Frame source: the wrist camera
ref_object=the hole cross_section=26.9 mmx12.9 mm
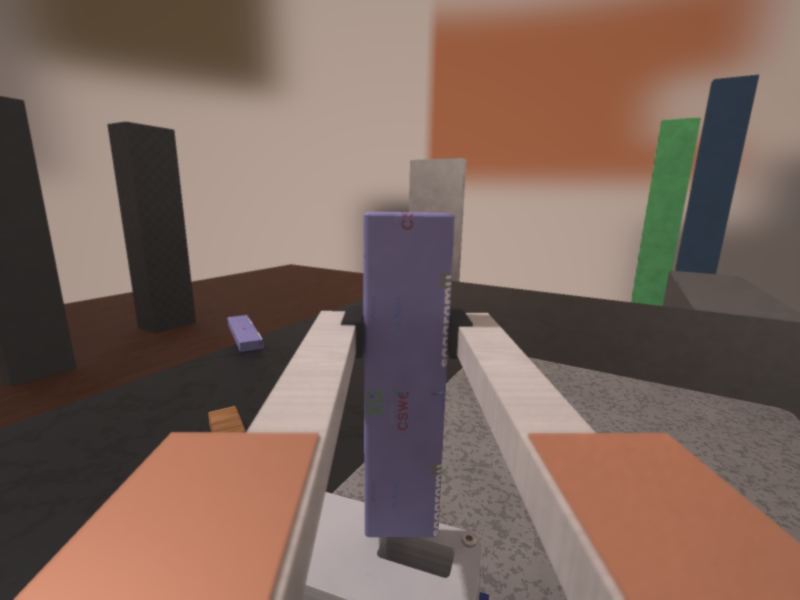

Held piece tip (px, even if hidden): (401, 524)
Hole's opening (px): (416, 552)
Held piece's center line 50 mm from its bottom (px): (404, 401)
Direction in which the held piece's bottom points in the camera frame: [-0.02, 0.97, 0.24]
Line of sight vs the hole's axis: 43°
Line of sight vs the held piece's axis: 46°
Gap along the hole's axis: 8.0 mm
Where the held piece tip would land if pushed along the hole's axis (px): (400, 542)
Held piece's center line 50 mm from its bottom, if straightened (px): (404, 401)
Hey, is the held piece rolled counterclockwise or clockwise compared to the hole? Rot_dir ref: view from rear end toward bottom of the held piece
Counterclockwise
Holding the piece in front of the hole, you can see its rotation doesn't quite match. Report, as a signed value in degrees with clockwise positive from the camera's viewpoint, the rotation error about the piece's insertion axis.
-20 degrees
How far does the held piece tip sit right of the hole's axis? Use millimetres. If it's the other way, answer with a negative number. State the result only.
-5.8
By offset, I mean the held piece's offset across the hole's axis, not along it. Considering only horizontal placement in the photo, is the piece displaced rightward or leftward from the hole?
It's displaced leftward.
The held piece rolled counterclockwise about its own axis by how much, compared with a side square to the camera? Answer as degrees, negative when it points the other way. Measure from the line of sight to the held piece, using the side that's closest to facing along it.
3
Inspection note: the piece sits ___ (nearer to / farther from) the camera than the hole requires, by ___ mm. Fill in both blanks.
Farther from, 3.9 mm
